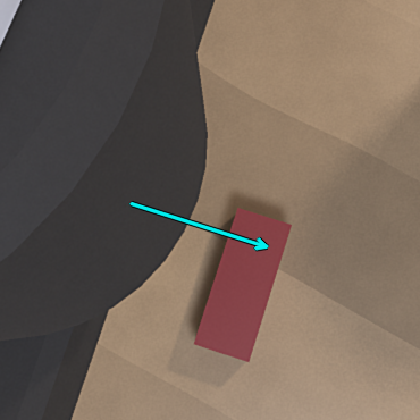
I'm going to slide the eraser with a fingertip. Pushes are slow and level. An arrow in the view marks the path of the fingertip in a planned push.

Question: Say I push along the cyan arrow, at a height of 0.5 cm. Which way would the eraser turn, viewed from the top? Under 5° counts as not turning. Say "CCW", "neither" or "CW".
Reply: CW
